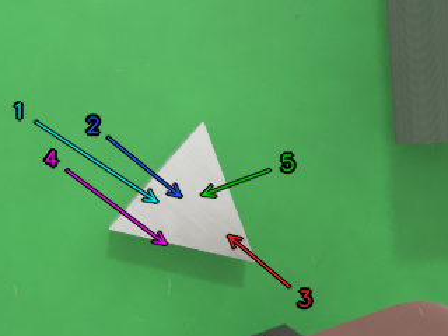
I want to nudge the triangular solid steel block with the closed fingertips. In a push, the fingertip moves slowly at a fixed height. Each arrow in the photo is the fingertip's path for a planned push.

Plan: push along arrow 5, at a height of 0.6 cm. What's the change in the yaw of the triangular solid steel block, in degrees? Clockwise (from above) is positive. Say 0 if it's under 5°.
0
